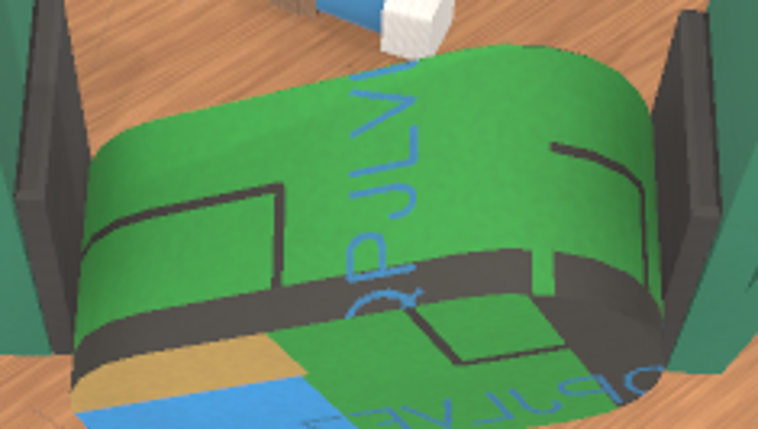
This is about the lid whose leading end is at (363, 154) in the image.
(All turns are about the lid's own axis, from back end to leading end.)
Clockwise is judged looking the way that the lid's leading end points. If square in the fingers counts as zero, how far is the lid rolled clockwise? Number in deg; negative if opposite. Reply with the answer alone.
-25
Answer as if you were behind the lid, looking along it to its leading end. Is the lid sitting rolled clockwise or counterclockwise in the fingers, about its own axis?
Counterclockwise
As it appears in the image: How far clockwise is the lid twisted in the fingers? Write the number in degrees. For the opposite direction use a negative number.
-25
